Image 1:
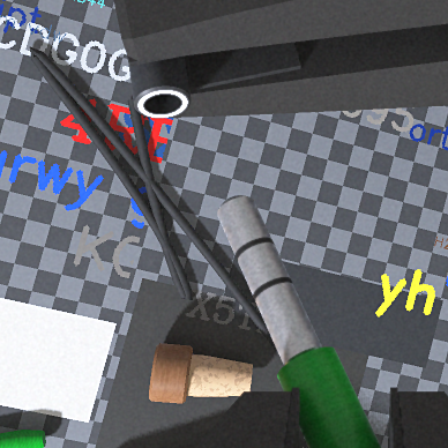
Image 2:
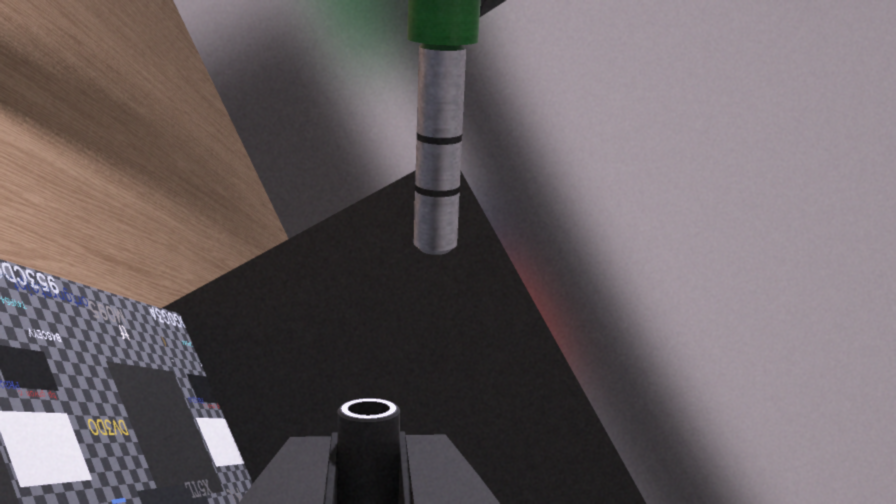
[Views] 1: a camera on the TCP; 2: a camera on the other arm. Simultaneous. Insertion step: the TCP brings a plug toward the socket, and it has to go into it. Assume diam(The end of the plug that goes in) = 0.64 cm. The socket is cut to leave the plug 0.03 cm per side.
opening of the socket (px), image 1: (162, 104)
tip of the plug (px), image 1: (233, 203)
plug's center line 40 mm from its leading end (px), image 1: (333, 422)
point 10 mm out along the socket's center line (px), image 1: (169, 150)
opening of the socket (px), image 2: (368, 408)
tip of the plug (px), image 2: (435, 248)
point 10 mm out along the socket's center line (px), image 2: (369, 348)
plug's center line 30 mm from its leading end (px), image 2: (442, 40)
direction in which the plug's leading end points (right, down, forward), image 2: [-0.04, 0.93, 0.37]
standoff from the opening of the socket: 28 mm
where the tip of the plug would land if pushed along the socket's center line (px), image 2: (431, 429)
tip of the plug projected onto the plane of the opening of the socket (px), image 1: (209, 66)

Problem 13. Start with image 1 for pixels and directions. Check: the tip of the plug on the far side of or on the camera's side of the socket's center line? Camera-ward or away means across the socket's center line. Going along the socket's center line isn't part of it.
camera's side

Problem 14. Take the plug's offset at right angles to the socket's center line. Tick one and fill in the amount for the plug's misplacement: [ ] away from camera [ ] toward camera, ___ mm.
Toward camera, 10 mm

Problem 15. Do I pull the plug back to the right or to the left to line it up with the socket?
left
